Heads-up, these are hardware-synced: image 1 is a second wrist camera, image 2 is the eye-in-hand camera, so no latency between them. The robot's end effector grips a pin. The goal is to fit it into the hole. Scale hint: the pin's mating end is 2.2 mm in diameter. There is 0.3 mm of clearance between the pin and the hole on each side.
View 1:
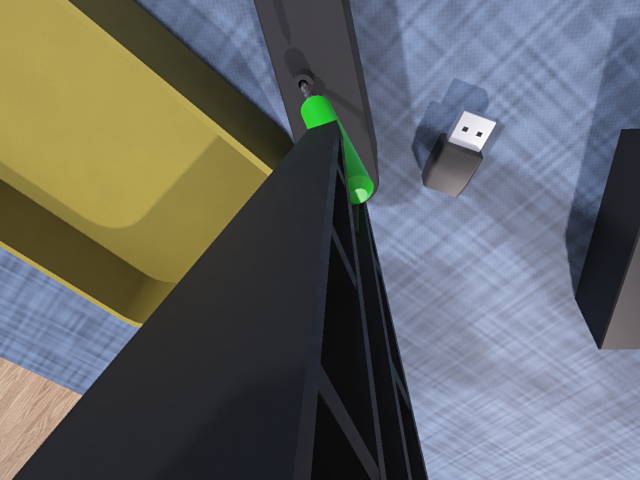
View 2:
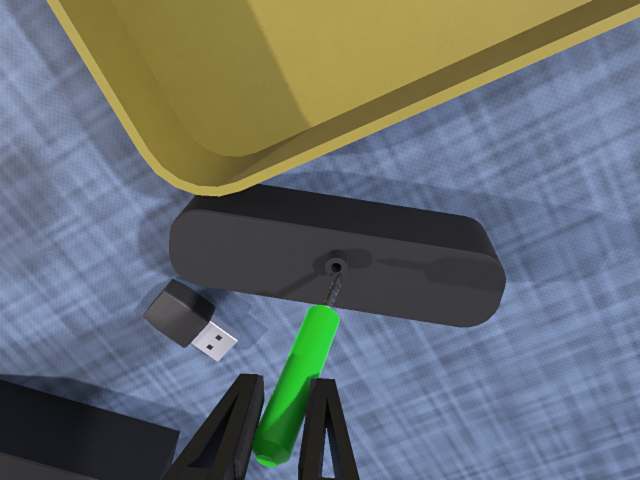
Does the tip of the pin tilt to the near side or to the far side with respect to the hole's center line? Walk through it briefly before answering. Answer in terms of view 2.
Tip at (341, 272)
50 mm back along its center line: (271, 447)
If it were straight, that would be at (327, 411)
The difference has a component of 53.8 px to the far side
At about 4.16 px/mm, that's 53.8 / 4.16 = 12.9 mm
Its tail end leans asin(12.9 / 50) = 15° that way, so its tip points to the near side
Final answer: Near side
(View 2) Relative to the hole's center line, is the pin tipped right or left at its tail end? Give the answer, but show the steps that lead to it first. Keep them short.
Tip at (341, 272)
50 mm back along its center line: (271, 447)
If it were straight, that would be at (327, 411)
The difference has a component of 53.6 px left
At about 5.55 px/mm, that's 53.6 / 5.55 = 9.7 mm
Its tail end leans asin(9.7 / 50) = 11° that way, so its tip points right
Final answer: Left
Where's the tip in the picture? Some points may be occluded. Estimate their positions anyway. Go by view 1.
(302, 81)
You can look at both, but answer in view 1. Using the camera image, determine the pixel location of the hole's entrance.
(303, 84)
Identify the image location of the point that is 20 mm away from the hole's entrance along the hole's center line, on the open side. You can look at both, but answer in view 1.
(296, 113)
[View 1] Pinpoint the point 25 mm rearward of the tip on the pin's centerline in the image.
(325, 128)
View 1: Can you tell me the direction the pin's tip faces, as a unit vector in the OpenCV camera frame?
[-0.25, -0.66, 0.71]
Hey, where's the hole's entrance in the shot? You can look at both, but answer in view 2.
(336, 267)
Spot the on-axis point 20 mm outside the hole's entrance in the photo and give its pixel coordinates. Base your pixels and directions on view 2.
(331, 309)
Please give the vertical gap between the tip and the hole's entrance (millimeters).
1.7 mm
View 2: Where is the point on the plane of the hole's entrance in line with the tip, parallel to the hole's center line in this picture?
(341, 269)
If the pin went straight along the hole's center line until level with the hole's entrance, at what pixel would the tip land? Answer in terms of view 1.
(302, 79)
